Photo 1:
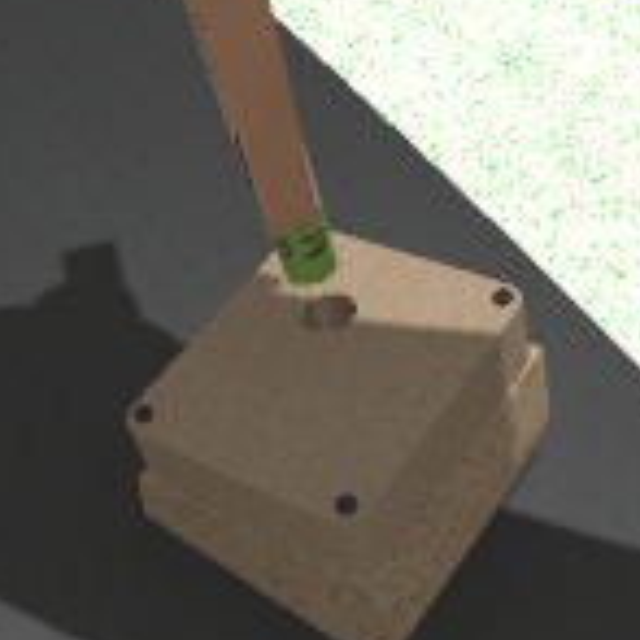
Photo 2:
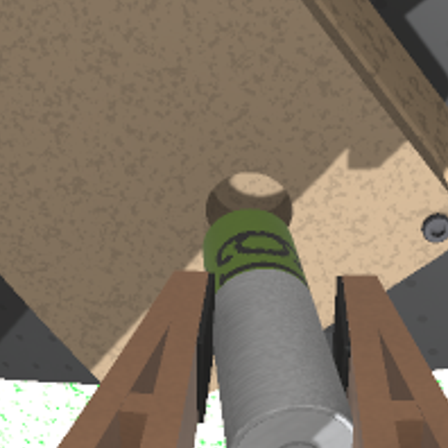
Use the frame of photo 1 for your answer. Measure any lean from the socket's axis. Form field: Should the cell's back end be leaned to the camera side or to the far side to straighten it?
The back end should be leaned 7° to the camera side.
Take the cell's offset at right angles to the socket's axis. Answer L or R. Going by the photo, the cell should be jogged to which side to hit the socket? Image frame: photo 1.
R
